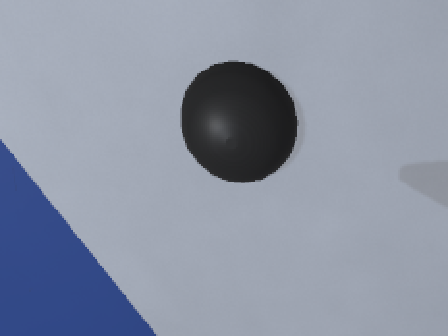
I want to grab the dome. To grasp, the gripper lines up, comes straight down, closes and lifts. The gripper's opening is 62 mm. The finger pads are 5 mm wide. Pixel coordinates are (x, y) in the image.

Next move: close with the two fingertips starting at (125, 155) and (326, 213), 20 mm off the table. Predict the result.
The fingers miss it, and close on air.
